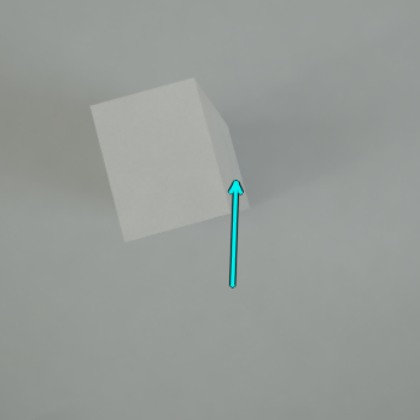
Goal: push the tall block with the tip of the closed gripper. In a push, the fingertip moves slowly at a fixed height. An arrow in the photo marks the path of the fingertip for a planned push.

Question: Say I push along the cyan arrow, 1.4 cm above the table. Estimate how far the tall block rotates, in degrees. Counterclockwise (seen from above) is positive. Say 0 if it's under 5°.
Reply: 30
